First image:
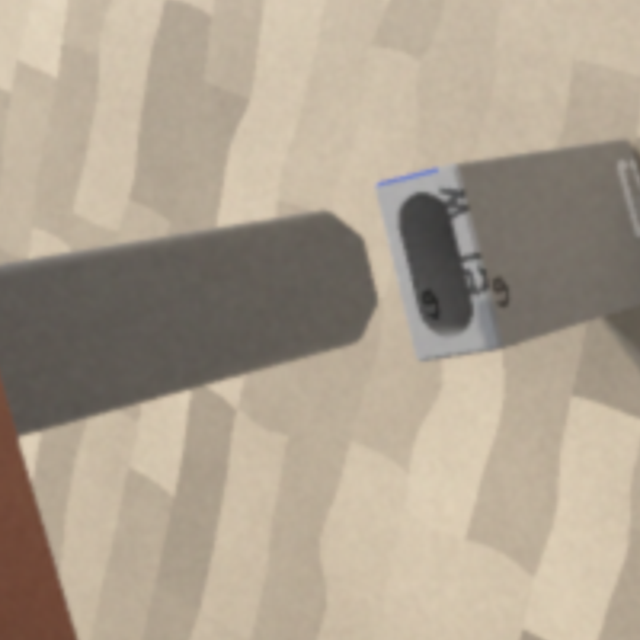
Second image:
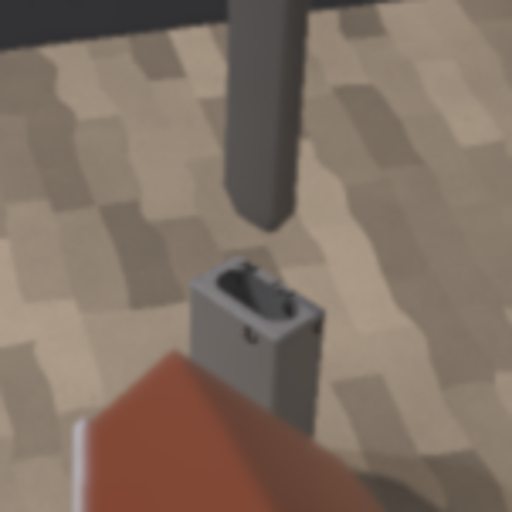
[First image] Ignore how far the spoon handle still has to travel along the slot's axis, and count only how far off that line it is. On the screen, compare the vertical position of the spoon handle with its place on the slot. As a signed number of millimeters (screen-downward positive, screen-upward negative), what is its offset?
-0.9 mm
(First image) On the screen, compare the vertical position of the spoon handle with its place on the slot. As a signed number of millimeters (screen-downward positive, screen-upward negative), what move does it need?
+0.9 mm
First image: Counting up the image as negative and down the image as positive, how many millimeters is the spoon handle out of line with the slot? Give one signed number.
-0.9 mm
